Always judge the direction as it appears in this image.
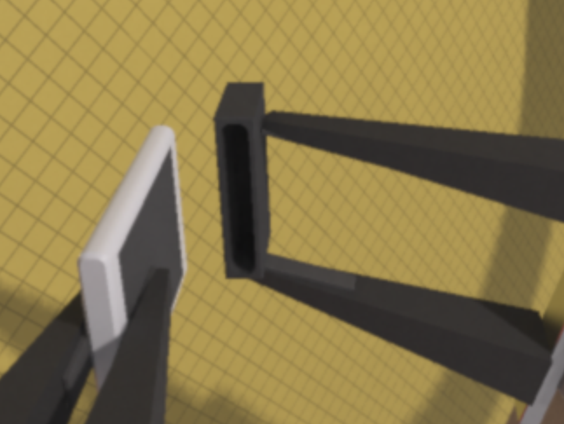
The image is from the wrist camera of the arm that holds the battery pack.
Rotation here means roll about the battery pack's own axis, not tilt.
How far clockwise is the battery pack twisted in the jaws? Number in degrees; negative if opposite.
0
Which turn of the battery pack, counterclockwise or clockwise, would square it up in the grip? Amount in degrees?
0 degrees
